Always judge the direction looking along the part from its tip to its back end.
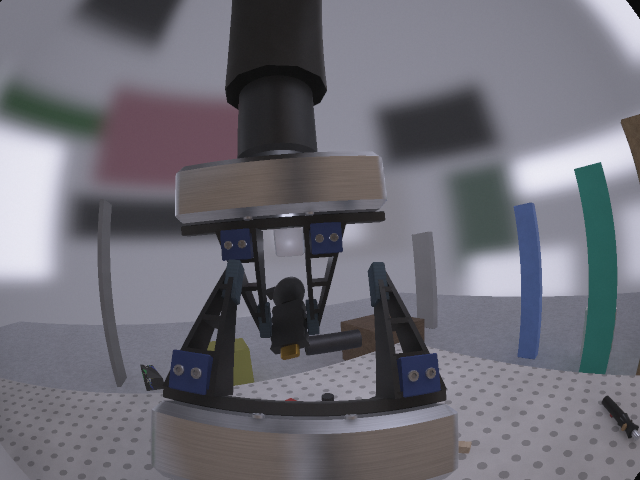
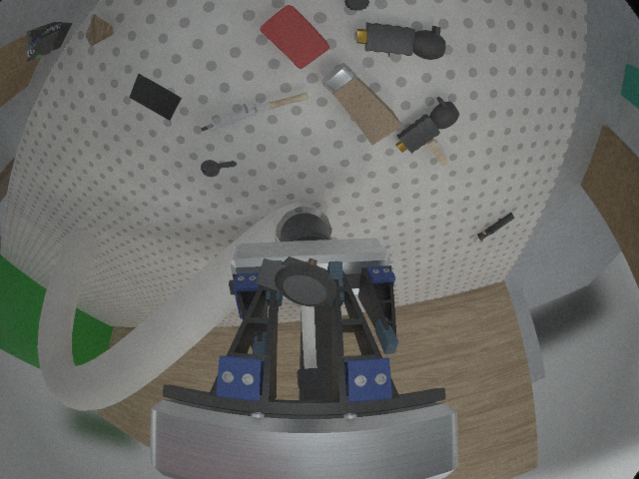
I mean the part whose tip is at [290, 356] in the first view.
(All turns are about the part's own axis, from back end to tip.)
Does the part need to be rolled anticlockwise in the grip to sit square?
No
